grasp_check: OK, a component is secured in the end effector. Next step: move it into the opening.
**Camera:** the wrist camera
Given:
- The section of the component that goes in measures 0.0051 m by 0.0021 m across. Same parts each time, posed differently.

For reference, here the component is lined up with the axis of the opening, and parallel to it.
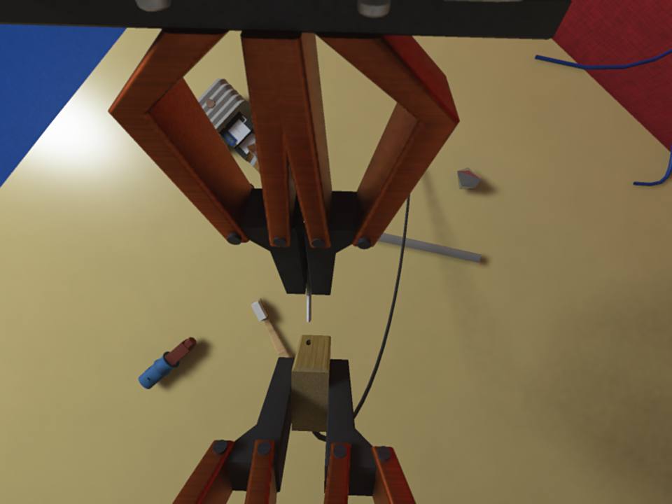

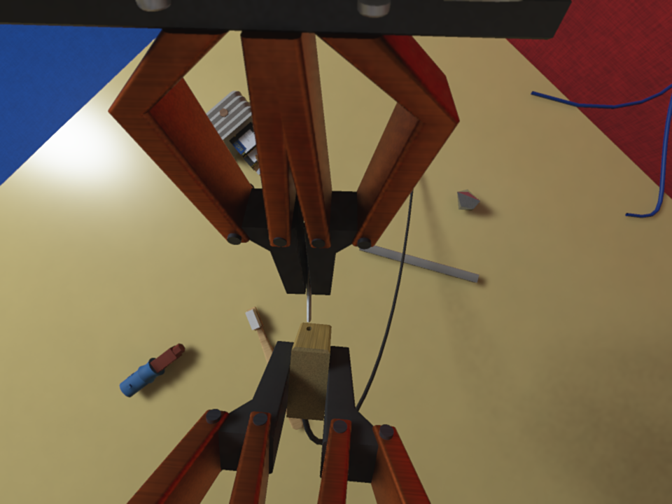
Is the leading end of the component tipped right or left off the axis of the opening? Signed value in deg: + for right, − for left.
4
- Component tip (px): [309, 320]
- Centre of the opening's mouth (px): [309, 328]
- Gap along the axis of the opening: 3.6 mm

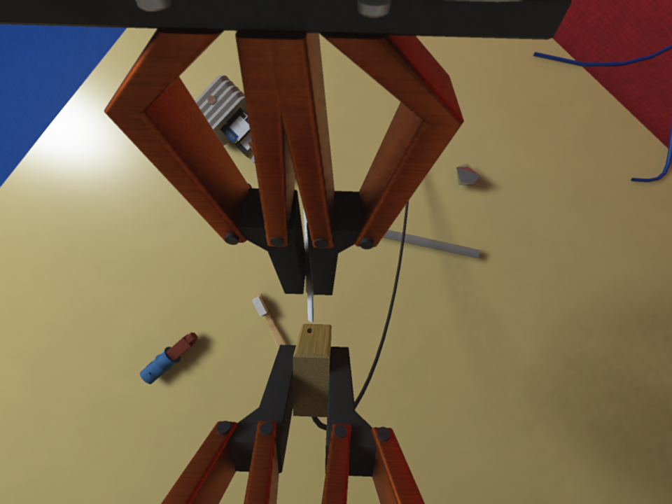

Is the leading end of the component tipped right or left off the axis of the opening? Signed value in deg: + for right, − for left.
2
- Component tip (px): [310, 320]
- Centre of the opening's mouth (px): [309, 330]
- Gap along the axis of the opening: 7.4 mm

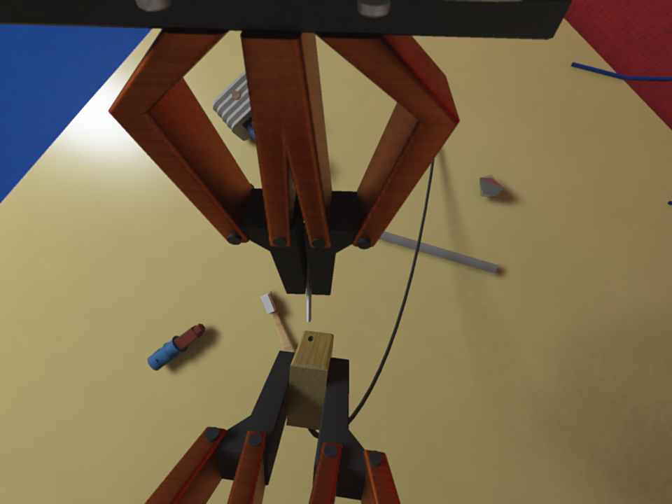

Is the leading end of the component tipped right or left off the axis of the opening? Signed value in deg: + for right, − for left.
4
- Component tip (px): [309, 320]
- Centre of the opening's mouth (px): [310, 338]
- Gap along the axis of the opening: 9.3 mm

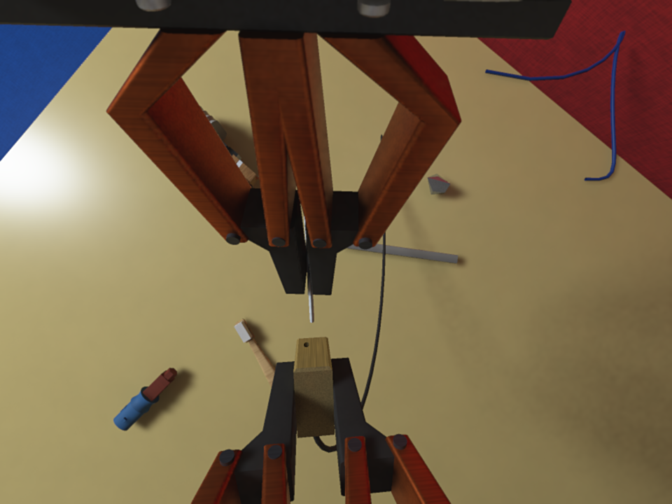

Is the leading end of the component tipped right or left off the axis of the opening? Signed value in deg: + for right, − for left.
0
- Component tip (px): [312, 320]
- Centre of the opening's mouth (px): [306, 344]
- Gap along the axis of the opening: 10.9 mm

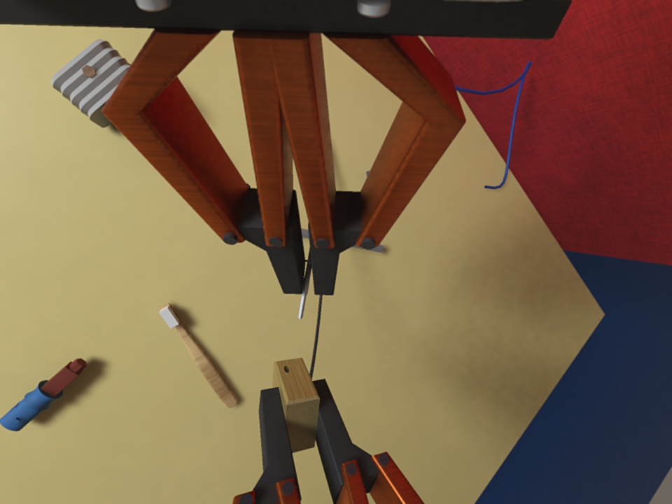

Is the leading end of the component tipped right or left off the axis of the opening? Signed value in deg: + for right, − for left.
-4
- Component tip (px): [300, 316]
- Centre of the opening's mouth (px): [286, 369]
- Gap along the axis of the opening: 29.8 mm

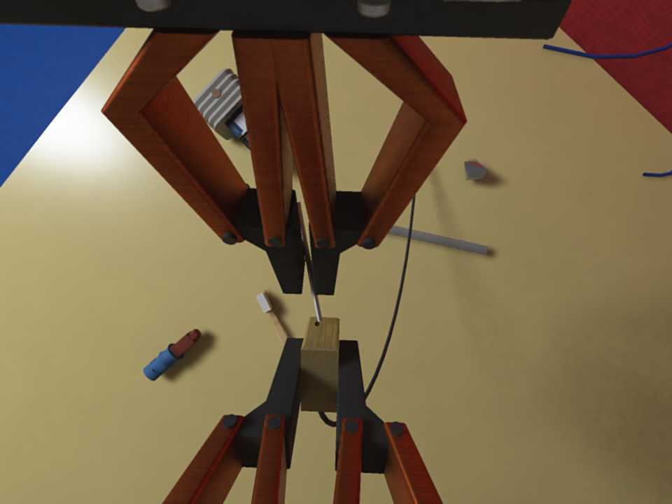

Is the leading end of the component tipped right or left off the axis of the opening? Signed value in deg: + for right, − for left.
11
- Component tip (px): [320, 319]
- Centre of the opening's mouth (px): [317, 323]
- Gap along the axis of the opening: 2.3 mm

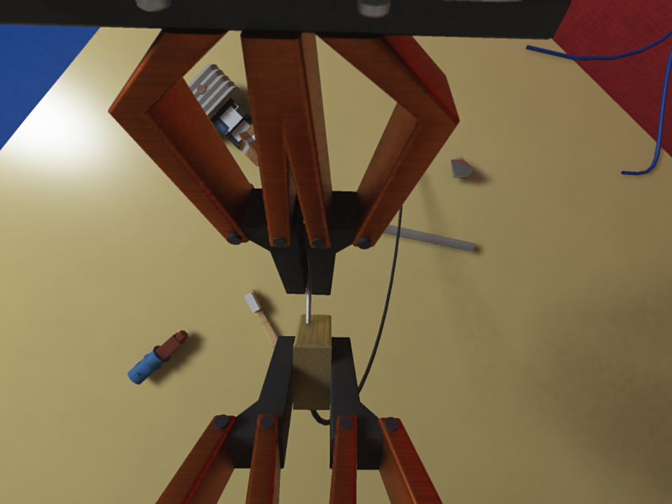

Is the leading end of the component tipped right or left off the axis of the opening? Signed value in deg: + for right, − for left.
-1
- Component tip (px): [308, 322]
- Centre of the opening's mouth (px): [309, 320]
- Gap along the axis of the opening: 0.5 mm
